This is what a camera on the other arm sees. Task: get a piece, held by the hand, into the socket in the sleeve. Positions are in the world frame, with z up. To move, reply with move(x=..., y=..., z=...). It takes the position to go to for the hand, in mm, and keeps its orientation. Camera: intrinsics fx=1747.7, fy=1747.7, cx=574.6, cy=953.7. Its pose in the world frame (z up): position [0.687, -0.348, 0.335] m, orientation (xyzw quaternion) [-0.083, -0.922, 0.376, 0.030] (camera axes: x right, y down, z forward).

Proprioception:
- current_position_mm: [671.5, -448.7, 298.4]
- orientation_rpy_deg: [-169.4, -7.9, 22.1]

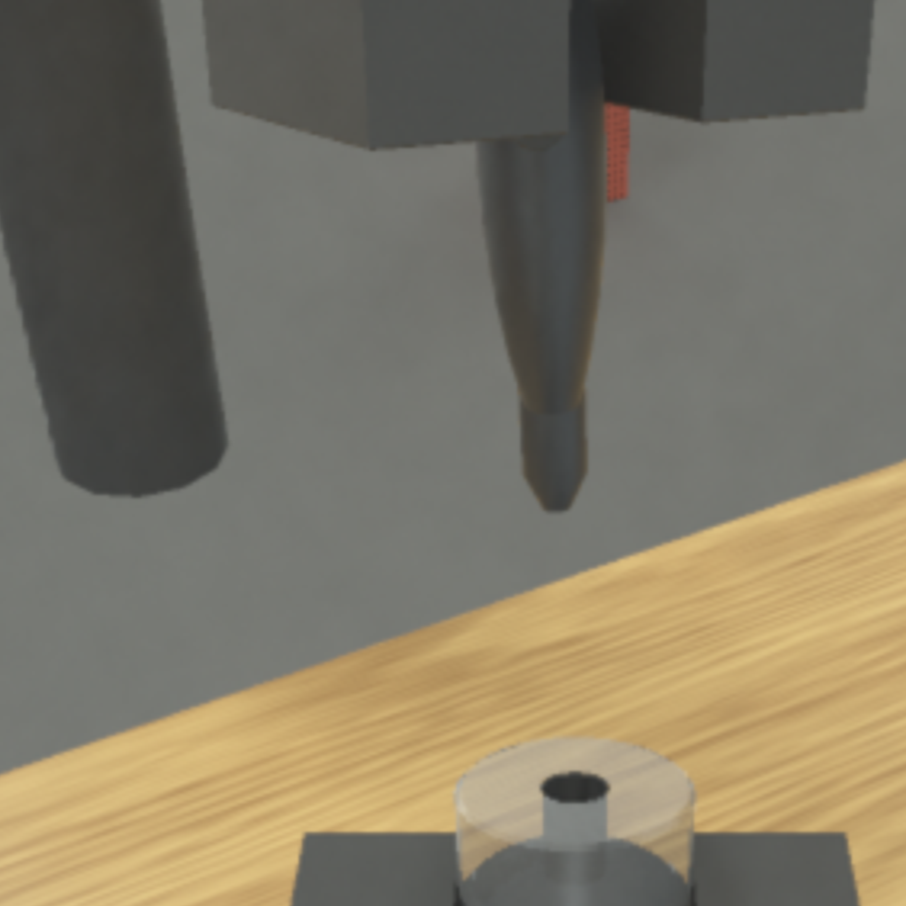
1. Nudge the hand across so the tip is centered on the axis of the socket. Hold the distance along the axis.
move(x=670.1, y=-449.9, z=298.1)
